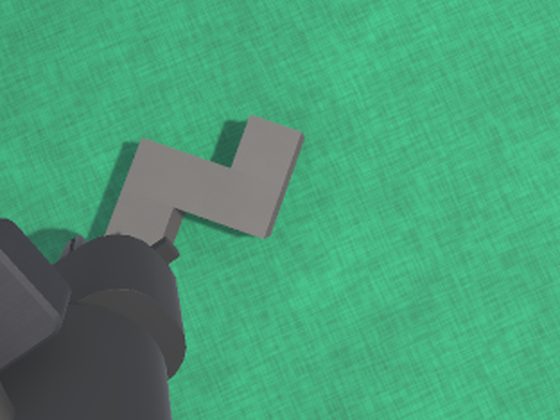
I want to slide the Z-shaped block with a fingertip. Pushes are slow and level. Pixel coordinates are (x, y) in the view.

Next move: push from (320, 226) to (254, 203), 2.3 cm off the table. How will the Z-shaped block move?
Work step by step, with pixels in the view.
In the view, it goes mostly left.
The center of mass is at (208, 188).
The push's line passes through the center of mass.
Pushing left, through the center of mass, slides it with almost no turn.
Answer: It slides along with almost no turn.
